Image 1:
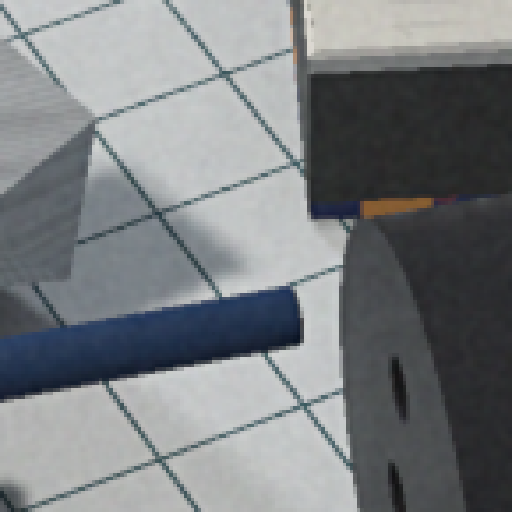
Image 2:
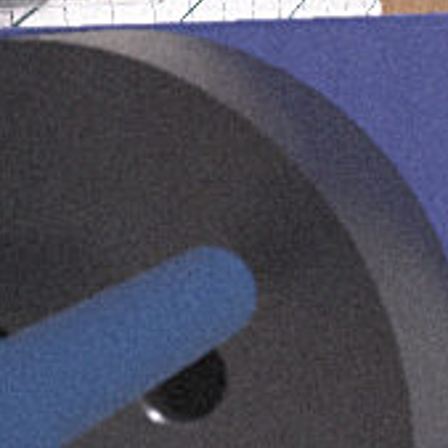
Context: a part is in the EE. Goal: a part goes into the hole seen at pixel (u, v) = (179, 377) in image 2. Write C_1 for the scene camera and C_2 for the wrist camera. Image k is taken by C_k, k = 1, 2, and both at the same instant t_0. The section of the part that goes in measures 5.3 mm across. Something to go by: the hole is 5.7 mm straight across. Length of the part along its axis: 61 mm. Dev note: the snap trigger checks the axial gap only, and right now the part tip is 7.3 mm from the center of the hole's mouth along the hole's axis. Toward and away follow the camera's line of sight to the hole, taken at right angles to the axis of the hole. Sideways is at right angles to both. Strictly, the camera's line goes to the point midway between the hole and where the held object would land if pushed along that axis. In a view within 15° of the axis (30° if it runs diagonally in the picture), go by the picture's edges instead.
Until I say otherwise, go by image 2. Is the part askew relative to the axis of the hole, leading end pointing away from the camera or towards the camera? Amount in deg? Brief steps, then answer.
If it were straight, the part would be seen about 18° from end-on
It's seen about 19° from end-on
Its tail end leans 19 - 18 = 1° away from the camera, so its leading end points towards the camera
Answer: 1° towards
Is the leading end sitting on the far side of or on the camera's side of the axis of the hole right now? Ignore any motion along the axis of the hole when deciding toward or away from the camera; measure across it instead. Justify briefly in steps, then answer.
Image 2: leading end at (212, 292), hole at (179, 377)
Image 1: leading end at (297, 314), hole at (399, 389)
Let g be the gap along the axis, d the offset away from image 2's camera, and s the offset downward in image 2
s ≈ -3.3 mm
In image 2 it looks -4.2 mm out along the axis: 0.34 g + 0.94 d + 0.03 s = -4.2
In image 1 it looks 7.4 mm out along the axis: 0.98 g + 0.05 d - 0.18 s = 7.4
Solving: g = 7.3 mm, d = -7.0 mm
Answer: camera's side
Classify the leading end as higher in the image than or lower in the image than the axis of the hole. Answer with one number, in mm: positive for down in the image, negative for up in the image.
-3.3
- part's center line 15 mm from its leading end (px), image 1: (124, 347)
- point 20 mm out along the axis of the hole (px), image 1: (168, 428)
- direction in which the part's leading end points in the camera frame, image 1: [0.98, -0.19, 0.06]
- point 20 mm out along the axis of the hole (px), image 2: (69, 447)
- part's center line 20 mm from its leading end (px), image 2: (97, 356)
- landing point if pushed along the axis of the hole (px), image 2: (245, 274)
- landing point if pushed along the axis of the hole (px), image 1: (381, 300)
